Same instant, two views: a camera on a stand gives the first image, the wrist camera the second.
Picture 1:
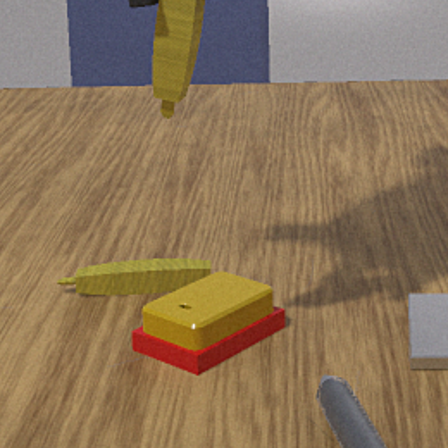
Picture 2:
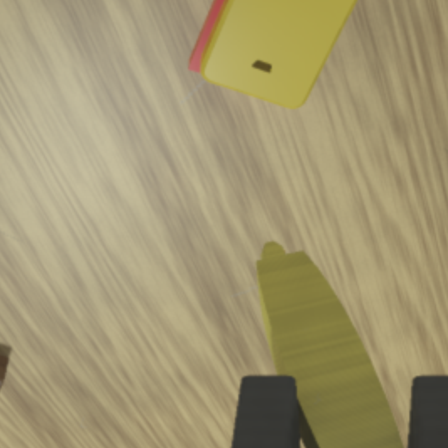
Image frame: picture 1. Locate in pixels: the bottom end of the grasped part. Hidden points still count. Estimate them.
[167, 117]
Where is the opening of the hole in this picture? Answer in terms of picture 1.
[185, 306]
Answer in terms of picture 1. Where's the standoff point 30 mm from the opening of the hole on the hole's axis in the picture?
[182, 221]
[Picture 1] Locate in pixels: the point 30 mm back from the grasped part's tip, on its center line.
[178, 28]
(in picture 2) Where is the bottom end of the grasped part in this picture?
[269, 243]
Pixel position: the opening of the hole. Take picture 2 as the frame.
[262, 66]
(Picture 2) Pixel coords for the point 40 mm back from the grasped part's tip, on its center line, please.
[344, 423]
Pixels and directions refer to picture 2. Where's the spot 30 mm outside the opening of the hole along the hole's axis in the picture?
[268, 123]
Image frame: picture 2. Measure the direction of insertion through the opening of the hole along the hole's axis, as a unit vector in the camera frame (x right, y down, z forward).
[-0.14, -0.72, 0.68]
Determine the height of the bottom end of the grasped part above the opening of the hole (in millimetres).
66.0 mm
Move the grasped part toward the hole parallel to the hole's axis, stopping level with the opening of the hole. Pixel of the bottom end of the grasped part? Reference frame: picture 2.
[255, 83]
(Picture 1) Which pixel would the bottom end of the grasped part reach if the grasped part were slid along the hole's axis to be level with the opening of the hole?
[175, 312]
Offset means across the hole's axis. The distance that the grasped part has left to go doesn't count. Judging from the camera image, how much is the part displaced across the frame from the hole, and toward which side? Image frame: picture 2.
2.1 mm toward the left
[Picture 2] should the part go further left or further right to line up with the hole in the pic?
further right
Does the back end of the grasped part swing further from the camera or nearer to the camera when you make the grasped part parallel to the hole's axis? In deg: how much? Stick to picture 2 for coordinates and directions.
nearer, 5 degrees
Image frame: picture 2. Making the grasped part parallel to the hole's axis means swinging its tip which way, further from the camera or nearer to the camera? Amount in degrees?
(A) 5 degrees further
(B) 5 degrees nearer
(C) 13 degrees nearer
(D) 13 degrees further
A
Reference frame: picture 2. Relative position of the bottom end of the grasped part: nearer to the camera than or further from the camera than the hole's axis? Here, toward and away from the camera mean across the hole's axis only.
further
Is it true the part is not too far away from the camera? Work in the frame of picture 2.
No
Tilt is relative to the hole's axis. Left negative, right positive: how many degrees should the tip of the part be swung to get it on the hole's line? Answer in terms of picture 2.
11°
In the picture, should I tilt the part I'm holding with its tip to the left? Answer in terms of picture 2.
No
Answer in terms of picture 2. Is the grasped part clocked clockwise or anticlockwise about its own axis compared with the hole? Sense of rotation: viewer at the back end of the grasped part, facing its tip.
anticlockwise
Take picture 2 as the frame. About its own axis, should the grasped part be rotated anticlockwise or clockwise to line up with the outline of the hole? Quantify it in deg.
clockwise, 26 degrees
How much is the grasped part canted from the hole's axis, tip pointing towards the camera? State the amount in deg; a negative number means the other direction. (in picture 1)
-8
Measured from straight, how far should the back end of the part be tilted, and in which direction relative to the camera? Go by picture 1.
8°, away from the camera
